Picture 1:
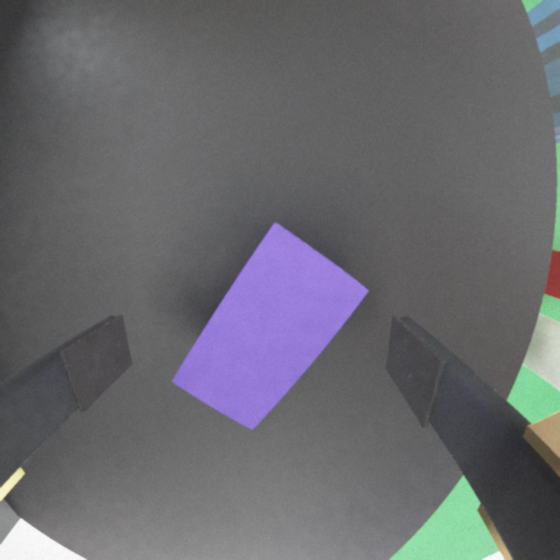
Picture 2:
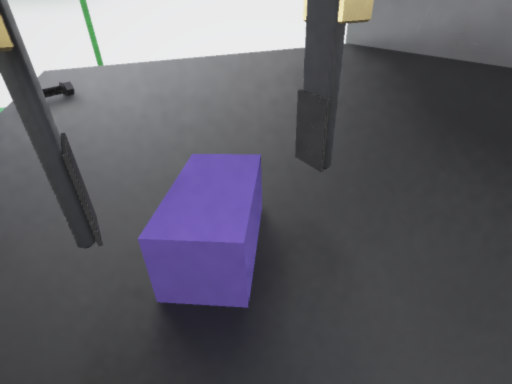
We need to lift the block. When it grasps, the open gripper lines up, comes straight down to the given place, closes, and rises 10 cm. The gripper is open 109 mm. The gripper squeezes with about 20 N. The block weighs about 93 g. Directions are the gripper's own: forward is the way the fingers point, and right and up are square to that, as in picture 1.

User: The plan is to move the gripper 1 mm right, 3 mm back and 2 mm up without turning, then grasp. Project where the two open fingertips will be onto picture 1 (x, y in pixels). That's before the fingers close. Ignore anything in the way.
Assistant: (125, 339) and (394, 341)

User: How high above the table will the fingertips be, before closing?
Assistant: 32 mm

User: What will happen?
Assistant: It's held firmly, and lifts cleanly.
